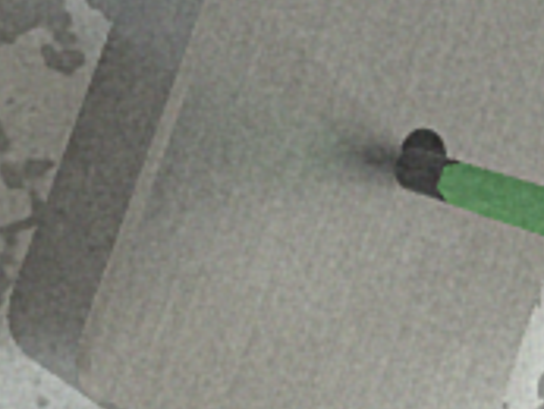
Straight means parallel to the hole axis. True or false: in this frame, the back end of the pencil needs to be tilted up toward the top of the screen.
True
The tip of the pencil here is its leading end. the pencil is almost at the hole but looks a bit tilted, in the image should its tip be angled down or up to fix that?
its tip should be angled down.
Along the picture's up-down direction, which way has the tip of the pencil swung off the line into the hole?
Upward
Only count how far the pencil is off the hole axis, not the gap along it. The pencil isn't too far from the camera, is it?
No, it isn't.
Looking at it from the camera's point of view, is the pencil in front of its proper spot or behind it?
front
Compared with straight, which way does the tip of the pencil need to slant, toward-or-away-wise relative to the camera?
Away from the camera
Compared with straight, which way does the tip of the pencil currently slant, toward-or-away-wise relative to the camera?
Toward the camera
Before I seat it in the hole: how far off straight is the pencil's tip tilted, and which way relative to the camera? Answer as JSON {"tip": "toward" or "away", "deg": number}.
{"tip": "toward", "deg": 3}
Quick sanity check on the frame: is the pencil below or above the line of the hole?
Below
